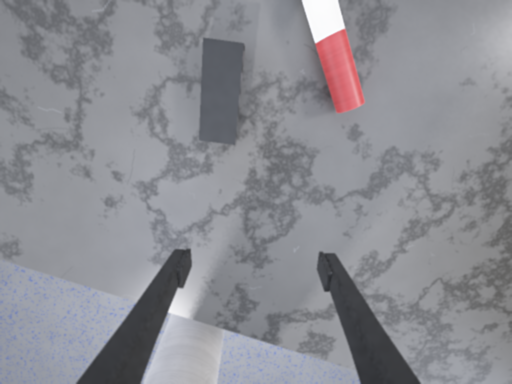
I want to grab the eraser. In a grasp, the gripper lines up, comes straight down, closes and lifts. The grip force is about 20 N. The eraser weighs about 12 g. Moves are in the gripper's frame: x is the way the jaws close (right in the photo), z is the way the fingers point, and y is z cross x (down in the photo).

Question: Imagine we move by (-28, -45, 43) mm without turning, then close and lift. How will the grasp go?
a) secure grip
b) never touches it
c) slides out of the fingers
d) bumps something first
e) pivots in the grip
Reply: b
